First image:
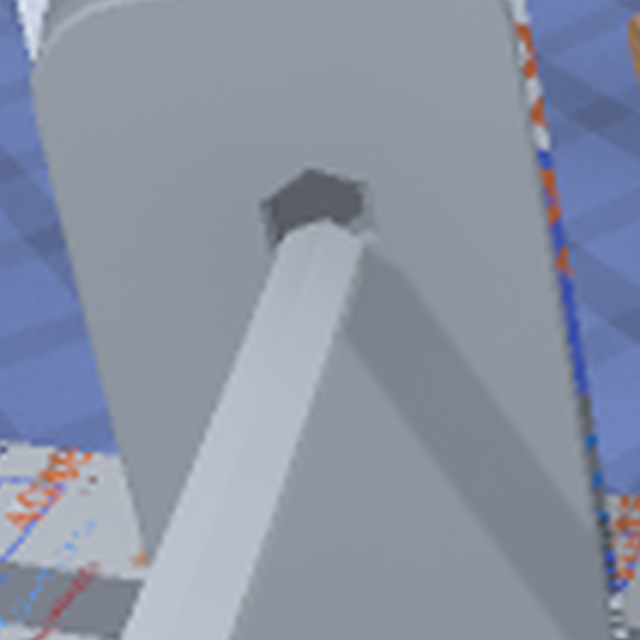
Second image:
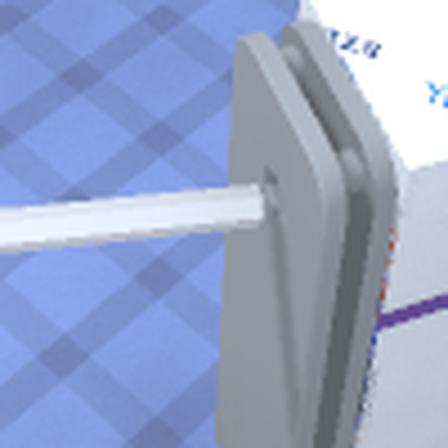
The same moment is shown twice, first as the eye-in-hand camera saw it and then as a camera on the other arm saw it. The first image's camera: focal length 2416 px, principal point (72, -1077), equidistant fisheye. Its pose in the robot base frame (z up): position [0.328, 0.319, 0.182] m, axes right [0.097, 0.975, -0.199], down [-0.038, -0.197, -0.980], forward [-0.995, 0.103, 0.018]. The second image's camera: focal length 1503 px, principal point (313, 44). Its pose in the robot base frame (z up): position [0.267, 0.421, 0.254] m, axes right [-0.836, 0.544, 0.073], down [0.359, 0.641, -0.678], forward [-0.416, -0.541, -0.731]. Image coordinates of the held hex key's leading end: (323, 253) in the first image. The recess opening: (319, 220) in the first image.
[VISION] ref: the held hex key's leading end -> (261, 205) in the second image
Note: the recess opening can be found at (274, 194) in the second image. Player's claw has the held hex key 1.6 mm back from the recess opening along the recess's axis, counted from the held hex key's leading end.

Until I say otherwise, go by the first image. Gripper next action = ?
Swing the held hex key's rear end 11 deg right and 2 deg farther from the camera, pivoting on its leading end. Roll it 13 deg counterclockwise, as seen from its rear end. Shift the held hex key 1 mm closer to the camera. Then slide it straight in.
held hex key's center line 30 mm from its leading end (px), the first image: (217, 545)
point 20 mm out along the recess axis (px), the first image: (329, 409)
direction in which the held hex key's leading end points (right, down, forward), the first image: [0.26, 0.03, 0.97]
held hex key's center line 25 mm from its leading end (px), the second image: (53, 226)
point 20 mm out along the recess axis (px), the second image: (116, 242)
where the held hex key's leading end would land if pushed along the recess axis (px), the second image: (273, 201)
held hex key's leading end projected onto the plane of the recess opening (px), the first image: (323, 239)
